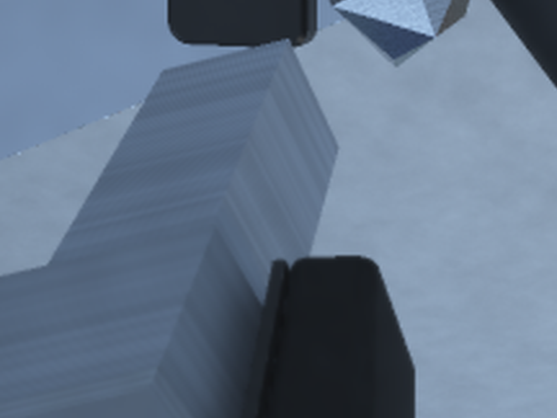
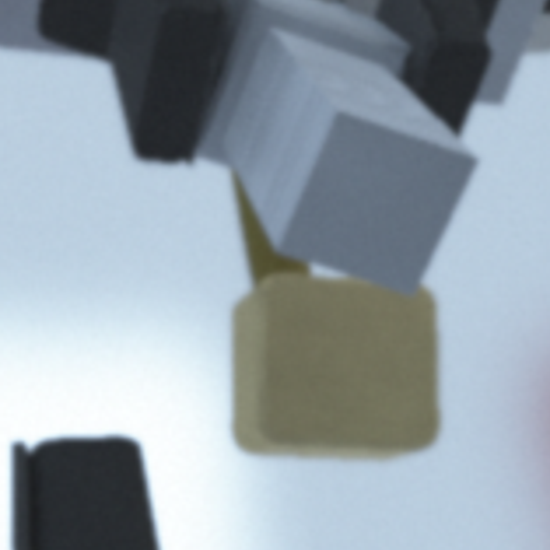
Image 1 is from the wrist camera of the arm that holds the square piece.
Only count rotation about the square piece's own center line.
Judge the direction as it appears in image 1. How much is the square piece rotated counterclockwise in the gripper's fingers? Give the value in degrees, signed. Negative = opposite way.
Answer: +12
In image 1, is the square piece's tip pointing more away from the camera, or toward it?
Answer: Away
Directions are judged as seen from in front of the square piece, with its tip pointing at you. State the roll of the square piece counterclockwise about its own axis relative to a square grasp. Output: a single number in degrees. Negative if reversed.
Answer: -12
